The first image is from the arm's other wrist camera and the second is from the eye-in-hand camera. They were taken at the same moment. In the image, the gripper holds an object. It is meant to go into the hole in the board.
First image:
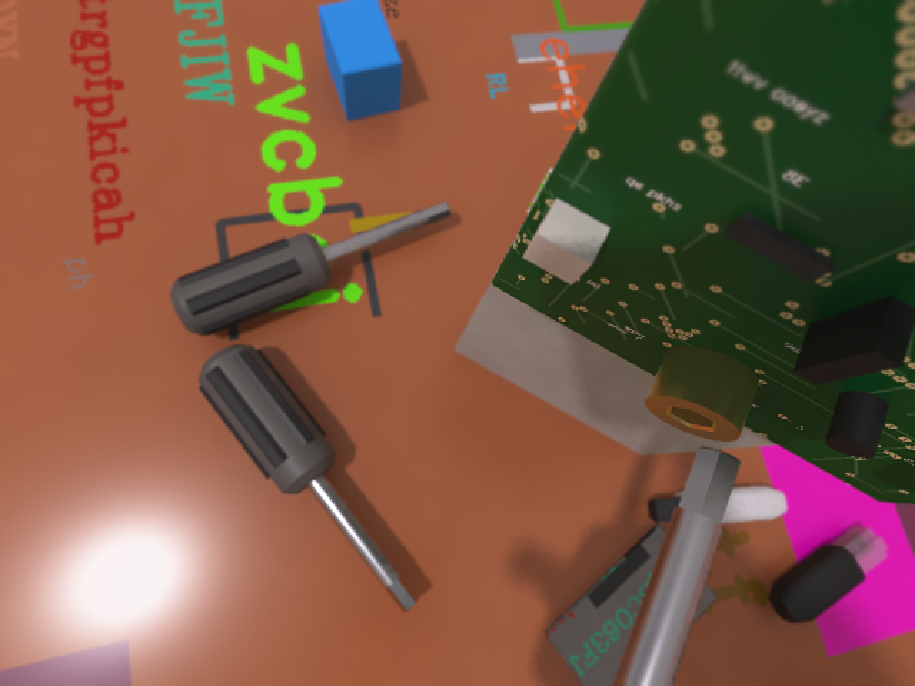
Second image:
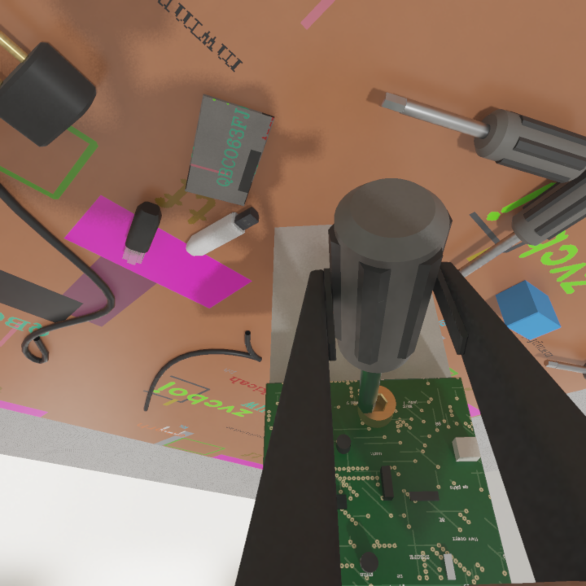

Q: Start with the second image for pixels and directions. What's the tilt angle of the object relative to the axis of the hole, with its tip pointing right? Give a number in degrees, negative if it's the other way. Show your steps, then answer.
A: Tip at [366, 406]
50 mm back along its center line: [374, 345]
If it were straight, that would be at [378, 343]
The difference has a component of 3.1 px left
At about 3.53 px/mm, that's 3.1 / 3.53 = 0.9 mm
Its back end leans asin(0.9 / 50) = 1° that way, so its tip points right
So: +1
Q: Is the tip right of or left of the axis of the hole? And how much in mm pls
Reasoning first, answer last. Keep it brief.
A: Tip at [366, 406], hole at [377, 402]
Gap along the axis ≈ 4.0 mm
Pushed straight in, it lands at [366, 409]
Its miss has a component of 9.4 px left
Scale that way ≈ 2.61 px/mm
Offset = 9.4 / 2.61 = 3.6 mm
So: left, 3.6 mm
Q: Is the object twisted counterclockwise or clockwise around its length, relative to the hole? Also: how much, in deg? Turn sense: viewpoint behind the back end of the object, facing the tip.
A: 0 deg
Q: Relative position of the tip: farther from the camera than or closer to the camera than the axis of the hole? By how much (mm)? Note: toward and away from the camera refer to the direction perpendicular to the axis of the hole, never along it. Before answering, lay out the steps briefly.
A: The second image: tip at [366, 406], hole at [377, 402]
The first image: tip at [719, 455], hole at [690, 419]
Let g be the gap along the axis, d the offset away from the second image's camera, and s the offset to the right in the second image
s ≈ -3.6 mm
In the second image it looks -2.5 mm out along the axis: 0.37 g + 0.93 d + 0.03 s = -2.5
In the first image it looks 3.5 mm out along the axis: 0.94 g + 0.24 d - 0.22 s = 3.5
Solving: g = 3.9 mm, d = -4.1 mm
So: closer, 4.1 mm
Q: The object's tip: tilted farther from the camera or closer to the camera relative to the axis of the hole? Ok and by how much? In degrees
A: farther, 1 deg
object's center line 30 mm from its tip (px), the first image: [651, 659]
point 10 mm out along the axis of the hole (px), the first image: [667, 476]
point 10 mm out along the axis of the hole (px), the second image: [379, 392]
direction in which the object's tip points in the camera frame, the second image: [0.10, 0.56, 0.82]
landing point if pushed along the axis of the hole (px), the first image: [728, 432]
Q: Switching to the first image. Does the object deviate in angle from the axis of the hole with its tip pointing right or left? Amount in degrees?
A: left, 2 deg
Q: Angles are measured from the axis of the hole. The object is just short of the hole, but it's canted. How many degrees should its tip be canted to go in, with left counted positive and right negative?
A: -2°
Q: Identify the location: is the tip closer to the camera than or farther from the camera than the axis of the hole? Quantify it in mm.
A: closer, 0.4 mm
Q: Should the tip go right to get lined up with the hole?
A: no
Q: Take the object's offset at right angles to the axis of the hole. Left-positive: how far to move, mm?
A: 5.5 mm
